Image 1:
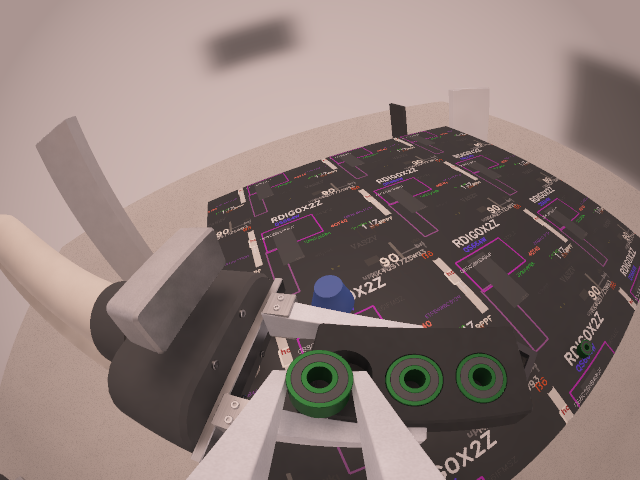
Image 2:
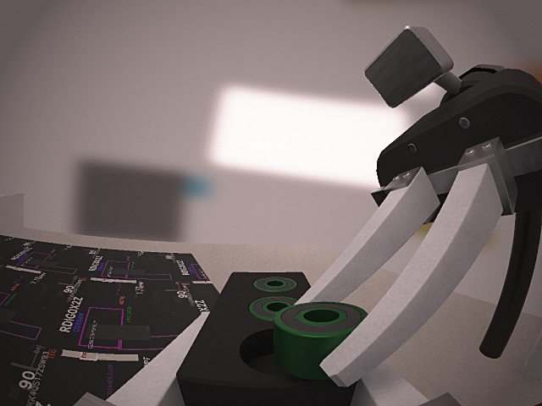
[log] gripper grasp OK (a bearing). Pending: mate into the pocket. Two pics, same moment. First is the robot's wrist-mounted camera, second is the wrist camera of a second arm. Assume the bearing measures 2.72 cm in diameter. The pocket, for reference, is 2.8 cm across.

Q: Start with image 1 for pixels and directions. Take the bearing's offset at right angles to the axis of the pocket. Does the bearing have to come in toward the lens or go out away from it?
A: out
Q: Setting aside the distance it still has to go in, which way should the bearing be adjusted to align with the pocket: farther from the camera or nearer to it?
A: Farther
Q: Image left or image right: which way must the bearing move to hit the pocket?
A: Image right
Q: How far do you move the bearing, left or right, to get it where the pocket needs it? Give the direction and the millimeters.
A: 11 mm right
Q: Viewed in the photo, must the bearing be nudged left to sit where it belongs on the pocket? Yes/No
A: No
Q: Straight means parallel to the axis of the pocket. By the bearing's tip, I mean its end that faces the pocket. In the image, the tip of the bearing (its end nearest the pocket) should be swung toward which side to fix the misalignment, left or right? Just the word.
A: right
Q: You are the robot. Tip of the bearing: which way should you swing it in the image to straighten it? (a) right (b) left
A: a
